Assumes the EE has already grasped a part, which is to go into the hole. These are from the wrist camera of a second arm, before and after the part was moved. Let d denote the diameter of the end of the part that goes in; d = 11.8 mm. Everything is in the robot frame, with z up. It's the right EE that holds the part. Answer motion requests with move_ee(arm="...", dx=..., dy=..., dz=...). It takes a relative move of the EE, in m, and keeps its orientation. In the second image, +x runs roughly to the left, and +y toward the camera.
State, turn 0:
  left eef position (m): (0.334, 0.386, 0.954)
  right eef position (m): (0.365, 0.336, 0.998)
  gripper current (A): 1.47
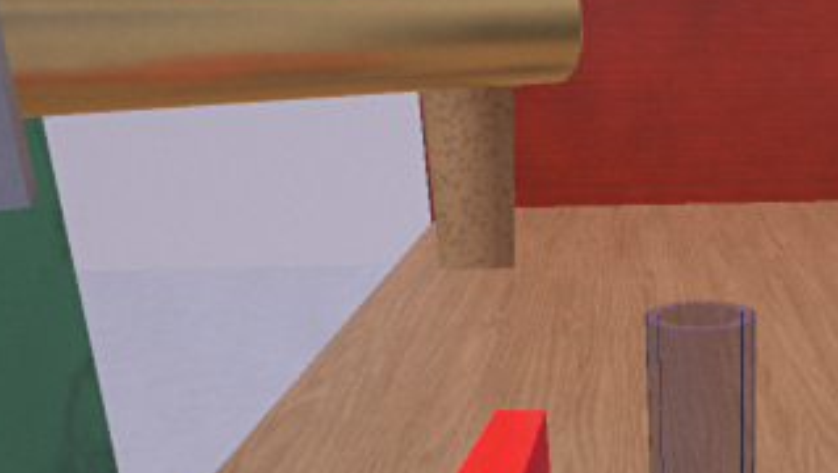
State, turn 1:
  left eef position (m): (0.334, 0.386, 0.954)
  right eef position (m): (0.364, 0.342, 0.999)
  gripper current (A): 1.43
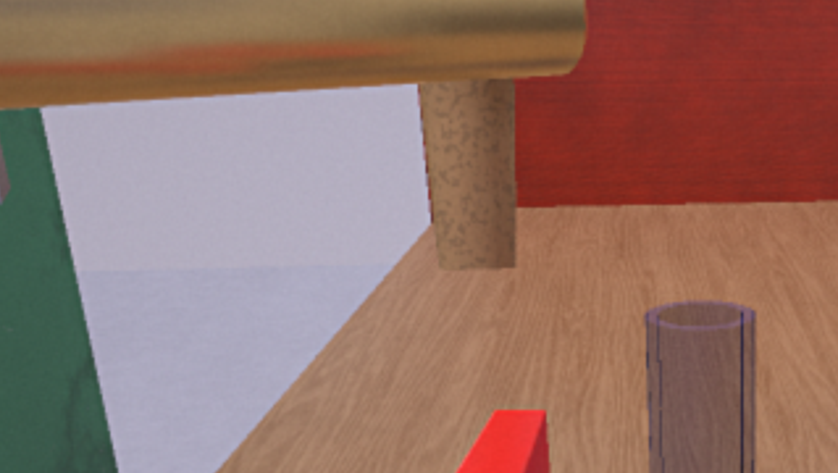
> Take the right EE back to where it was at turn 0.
move_ee(arm="right", dx=0.001, dy=-0.006, dz=-0.001)
